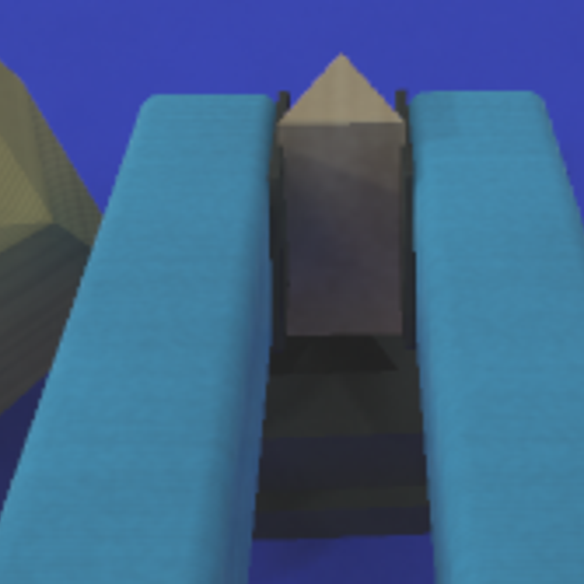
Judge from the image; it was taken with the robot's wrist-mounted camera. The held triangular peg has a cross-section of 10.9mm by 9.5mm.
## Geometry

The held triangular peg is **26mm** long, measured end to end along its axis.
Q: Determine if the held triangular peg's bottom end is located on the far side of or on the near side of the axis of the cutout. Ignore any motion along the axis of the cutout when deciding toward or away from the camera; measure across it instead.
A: Far side
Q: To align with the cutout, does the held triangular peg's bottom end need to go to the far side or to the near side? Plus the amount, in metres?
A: Near side, 0.0011 m
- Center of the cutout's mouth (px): (326, 339)
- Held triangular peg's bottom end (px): (345, 310)
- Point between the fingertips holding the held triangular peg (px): (343, 168)
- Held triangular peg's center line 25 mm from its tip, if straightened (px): (341, 104)
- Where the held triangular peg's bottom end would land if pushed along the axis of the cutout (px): (345, 329)
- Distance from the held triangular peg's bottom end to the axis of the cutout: 0.0022 m
